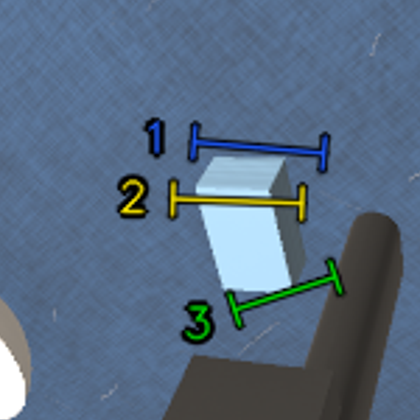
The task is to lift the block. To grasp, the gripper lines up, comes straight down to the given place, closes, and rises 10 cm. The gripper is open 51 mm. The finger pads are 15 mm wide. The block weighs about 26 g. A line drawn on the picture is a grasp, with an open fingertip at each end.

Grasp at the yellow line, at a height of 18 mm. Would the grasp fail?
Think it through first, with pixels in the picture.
Open fingertips: (173, 198) and (302, 203)
Way in: clear.
The fingers overlap it by 3 mm from their tips.
Width at the pads: 28 mm
Once gripped, the pads press on it head-on.
Weight: about 26 g
Center of mass: (253, 225), 17 mm horizontally from the middle of where it's gripped
The pads can hold that.
Answer: No
